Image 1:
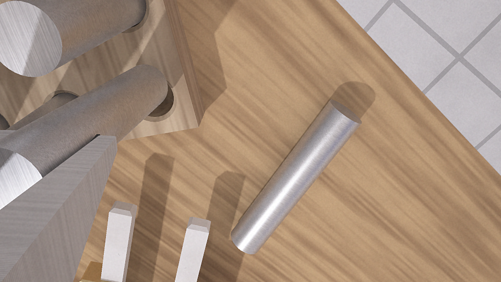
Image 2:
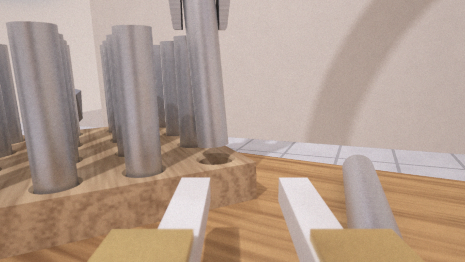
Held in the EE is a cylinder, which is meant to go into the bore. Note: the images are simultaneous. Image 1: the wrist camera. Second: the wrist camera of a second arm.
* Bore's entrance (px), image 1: [151, 98]
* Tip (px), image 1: [146, 86]
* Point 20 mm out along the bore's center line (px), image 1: [140, 112]
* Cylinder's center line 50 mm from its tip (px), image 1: [101, 118]
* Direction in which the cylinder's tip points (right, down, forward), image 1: [0.09, -0.36, 0.93]
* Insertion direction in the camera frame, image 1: [0.04, -0.42, 0.90]
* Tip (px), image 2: [213, 144]
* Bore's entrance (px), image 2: [215, 158]
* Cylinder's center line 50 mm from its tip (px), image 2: [205, 70]
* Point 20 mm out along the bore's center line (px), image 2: [214, 128]
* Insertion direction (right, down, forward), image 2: [0.03, 0.98, 0.20]
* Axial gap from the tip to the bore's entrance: 7.4 mm
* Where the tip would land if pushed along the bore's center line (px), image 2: [213, 155]
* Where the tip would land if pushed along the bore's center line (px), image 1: [150, 81]
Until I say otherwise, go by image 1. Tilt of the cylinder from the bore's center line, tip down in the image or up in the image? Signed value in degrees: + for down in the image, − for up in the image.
4
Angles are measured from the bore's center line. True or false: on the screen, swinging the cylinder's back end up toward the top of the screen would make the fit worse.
True
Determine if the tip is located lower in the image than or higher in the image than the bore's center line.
Higher
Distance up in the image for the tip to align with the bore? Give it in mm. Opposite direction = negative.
-8.6
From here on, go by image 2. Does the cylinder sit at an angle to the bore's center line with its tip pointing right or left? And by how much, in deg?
Right, 3°
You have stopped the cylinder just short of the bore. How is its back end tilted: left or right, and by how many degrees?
Left, 3°
